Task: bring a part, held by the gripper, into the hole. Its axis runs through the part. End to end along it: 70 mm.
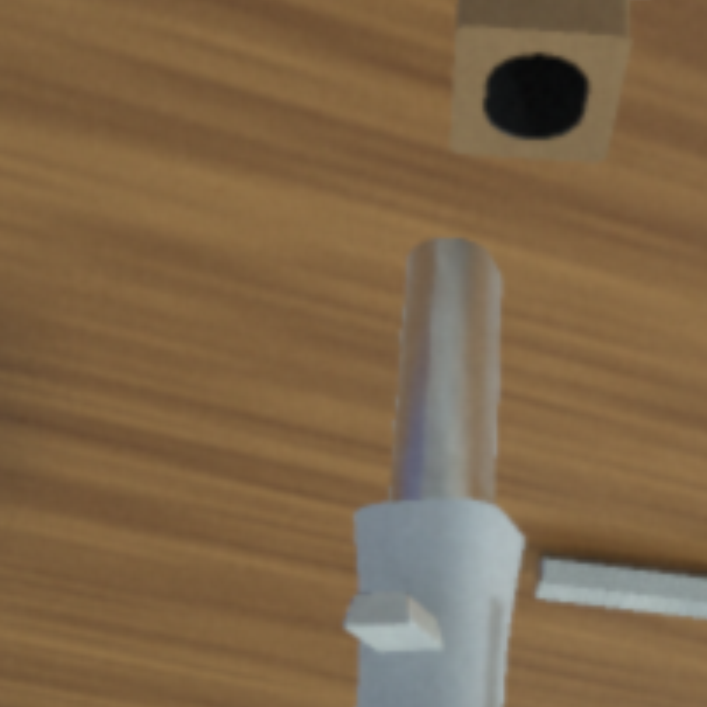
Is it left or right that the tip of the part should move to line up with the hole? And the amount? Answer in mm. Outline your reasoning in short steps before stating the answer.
Tip at (455, 265), hole at (535, 98)
Gap along the axis ≈ 8.0 mm
Pushed straight in, it lands at (461, 158)
Its miss has a component of 72.4 px left
Scale that way ≈ 16.3 px/mm
Offset = 72.4 / 16.3 = 4.4 mm
Final answer: 4.4 mm right
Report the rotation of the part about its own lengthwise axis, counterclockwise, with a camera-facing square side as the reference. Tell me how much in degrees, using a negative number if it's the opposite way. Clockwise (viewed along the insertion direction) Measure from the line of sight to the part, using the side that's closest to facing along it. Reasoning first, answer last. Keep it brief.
Across its tip, its midline runs from (415, 270) to (495, 261)
Square to the camera, that would run from (412, 263) to (497, 268)
So it's rolled about 19° counterclockwise
Final answer: 19
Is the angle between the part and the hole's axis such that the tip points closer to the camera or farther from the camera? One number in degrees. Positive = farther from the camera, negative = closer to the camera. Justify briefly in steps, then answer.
If it were straight, the part would be seen about 58° from end-on
It's seen about 60° from end-on
Its rear end leans 60 - 58 = 2° farther from the camera, so its tip points closer to the camera
Final answer: -2
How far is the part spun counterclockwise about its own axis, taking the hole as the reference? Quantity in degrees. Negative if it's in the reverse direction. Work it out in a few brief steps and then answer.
Across its tip, its midline runs from (415, 270) to (495, 261)
Matched to the hole, that would run from (412, 263) to (497, 268)
So it's rolled about 19° counterclockwise
Final answer: 19
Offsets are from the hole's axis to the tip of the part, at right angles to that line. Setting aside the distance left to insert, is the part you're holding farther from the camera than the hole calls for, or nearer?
Farther
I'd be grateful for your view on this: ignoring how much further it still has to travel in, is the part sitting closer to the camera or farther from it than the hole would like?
farther
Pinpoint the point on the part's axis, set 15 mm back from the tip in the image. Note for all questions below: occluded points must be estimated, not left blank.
(442, 507)
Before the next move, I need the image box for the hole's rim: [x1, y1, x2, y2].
[485, 54, 587, 139]
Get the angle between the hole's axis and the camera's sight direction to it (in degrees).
51
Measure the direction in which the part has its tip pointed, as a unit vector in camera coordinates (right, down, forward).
[0.01, -0.85, 0.52]
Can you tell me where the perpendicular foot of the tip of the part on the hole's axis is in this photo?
(534, 209)
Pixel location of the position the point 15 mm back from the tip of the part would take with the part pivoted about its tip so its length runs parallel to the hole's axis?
(442, 503)
